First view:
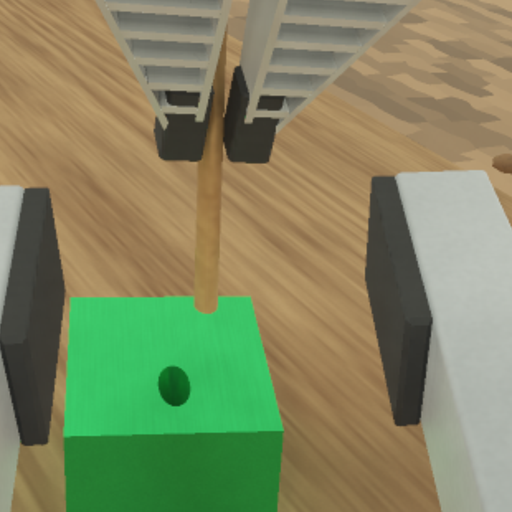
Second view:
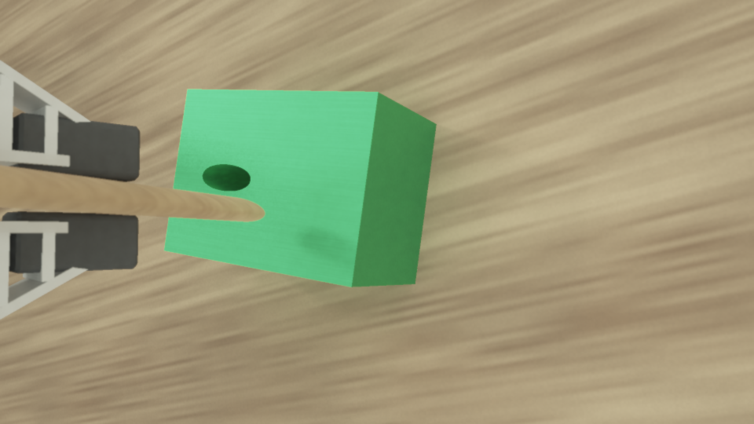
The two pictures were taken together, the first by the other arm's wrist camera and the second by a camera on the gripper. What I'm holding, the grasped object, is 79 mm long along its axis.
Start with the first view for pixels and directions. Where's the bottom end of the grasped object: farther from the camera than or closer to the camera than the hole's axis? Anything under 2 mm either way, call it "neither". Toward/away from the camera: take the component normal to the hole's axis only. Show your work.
The first view: tip at (205, 305), hole at (174, 385)
The second view: tip at (235, 209), hole at (225, 177)
Let g be the gap along the axis, d the offset away from the first view's camera, and s the offset to the right in the first view
s ≈ 5.9 mm
In the first view it looks 16.8 mm out along the axis: 0.85 g + 0.53 d - 0.01 s = 16.8
In the second view it looks -3.2 mm out along the axis: 0.68 g - 0.73 d + 0.01 s = -3.2
Solving: g = 10.8 mm, d = 14.5 mm
=> farther
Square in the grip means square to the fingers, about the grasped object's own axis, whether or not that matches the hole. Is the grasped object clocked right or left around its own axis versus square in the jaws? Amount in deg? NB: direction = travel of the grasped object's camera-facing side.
left, 9°
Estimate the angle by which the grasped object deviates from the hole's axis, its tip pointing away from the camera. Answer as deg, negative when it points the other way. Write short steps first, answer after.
If it were straight, the grasped object would be seen about 62° from end-on
It's seen about 75° from end-on
Its tail end leans 75 - 62 = 13° farther from the camera, so its tip points closer to the camera
=> -13
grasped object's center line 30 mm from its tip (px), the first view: (210, 160)
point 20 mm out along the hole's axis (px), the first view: (176, 297)
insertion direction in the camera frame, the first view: [-0.08, 0.87, 0.48]
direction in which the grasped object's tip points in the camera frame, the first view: [-0.06, 0.96, 0.27]
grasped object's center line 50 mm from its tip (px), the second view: (53, 191)
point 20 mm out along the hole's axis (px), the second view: (160, 164)
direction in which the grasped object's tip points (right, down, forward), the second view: [0.26, 0.05, 0.97]
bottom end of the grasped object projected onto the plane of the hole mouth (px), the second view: (267, 213)
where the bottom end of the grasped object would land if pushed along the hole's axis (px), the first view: (203, 349)
